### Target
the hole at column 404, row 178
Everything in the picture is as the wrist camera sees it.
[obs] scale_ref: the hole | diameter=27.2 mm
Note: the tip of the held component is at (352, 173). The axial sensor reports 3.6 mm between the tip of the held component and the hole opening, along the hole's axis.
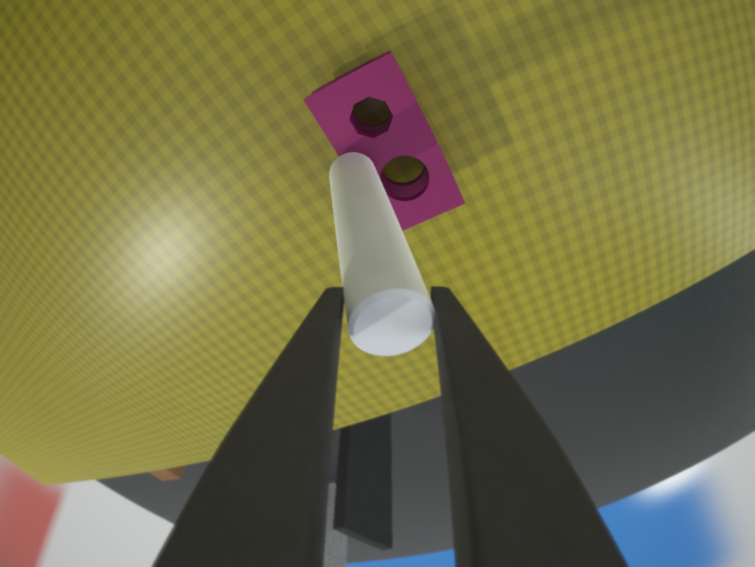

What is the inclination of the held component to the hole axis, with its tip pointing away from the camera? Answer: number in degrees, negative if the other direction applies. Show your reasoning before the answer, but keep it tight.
If it were straight, the held component would be seen about 21° from end-on
It's seen about 21° from end-on
Its rear end leans 21 - 21 = 0°
Answer: 0
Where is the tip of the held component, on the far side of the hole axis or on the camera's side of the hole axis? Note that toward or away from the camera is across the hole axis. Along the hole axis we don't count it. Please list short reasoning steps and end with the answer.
Tip at (352, 173), hole at (404, 178)
Gap along the axis ≈ 3.6 mm
Pushed straight in, it lands at (352, 171)
Its miss has a component of 6.9 px towards the camera
Scale that way ≈ 1.71 px/mm
Offset = 6.9 / 1.71 = 4.0 mm
Answer: Camera's side
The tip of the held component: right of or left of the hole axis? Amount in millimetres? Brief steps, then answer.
Tip at (352, 173), hole at (404, 178)
Gap along the axis ≈ 3.6 mm
Pushed straight in, it lands at (352, 171)
Its miss has a component of 52.3 px left
Scale that way ≈ 1.85 px/mm
Offset = 52.3 / 1.85 = 28.3 mm
Answer: 28.3 mm left
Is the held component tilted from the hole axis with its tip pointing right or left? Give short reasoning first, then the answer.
Tip at (352, 173)
50 mm back along its center line: (363, 213)
If it were straight, that would be at (344, 215)
The difference has a component of 18.7 px right
At about 2.38 px/mm, that's 18.7 / 2.38 = 7.9 mm
Its rear end leans asin(7.9 / 50) = 9° that way, so its tip points left
Answer: Left
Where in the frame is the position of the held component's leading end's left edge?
(331, 174)
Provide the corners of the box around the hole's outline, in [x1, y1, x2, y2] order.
[379, 155, 429, 201]
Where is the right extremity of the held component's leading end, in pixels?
(372, 172)
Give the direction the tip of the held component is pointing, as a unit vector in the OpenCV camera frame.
[-0.15, -0.59, 0.80]
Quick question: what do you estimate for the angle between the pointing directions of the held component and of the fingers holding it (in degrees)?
9
